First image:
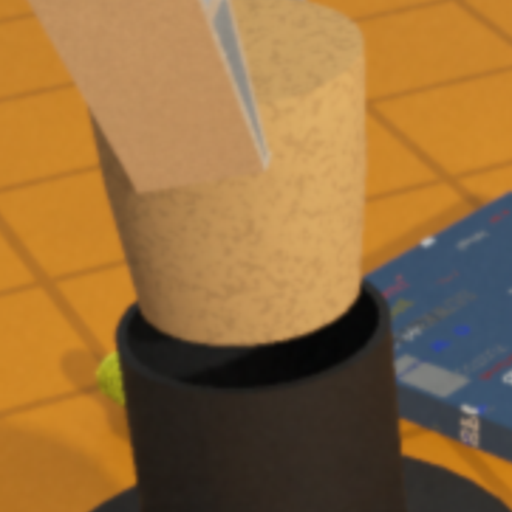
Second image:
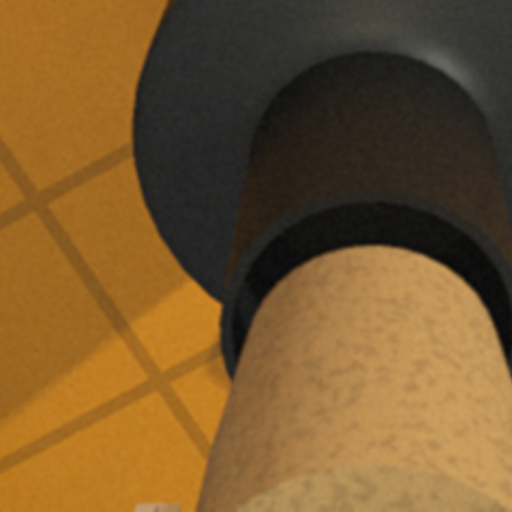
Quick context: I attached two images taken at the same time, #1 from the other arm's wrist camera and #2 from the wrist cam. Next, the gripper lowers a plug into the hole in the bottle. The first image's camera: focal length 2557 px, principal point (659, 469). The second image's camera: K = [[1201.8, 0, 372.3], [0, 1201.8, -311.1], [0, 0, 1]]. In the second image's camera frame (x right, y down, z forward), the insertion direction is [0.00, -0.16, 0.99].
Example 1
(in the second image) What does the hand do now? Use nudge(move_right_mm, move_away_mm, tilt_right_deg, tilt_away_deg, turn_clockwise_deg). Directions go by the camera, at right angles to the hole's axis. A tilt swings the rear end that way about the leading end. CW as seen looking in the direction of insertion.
nudge(0.1, 0.0, 0, 0, 0)
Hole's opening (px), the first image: (253, 323)
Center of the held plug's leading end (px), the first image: (249, 289)
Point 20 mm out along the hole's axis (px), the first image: (235, 169)
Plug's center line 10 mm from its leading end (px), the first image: (240, 213)
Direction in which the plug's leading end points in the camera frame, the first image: [0.01, 0.84, 0.55]
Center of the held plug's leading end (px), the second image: (372, 362)
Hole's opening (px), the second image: (372, 332)
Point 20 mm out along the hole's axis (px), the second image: (372, 489)
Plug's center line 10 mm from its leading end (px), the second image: (372, 440)
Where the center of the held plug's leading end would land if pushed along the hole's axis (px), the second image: (372, 332)
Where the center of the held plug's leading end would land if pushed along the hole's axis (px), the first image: (253, 323)
